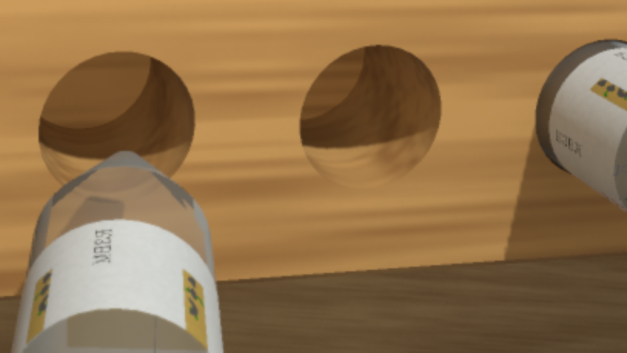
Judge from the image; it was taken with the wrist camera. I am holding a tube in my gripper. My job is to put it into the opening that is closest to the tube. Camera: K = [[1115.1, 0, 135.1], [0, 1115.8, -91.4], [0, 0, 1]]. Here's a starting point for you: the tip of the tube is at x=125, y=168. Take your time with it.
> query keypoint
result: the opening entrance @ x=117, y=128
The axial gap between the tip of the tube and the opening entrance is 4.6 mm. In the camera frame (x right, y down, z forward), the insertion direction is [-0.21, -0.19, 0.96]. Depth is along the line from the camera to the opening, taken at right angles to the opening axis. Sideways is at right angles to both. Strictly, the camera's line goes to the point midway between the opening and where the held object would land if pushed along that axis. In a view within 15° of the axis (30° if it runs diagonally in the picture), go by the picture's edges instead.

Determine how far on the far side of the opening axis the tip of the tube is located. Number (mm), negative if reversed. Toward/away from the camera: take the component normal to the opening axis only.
3.5

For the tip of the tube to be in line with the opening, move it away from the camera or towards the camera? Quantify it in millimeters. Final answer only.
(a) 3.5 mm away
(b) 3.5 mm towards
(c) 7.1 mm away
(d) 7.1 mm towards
b
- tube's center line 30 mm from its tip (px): x=119, y=308
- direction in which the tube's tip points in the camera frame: [0.01, -0.26, 0.96]
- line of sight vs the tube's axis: 28°
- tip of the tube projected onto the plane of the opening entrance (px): x=118, y=154
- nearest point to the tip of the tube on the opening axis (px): x=124, y=141
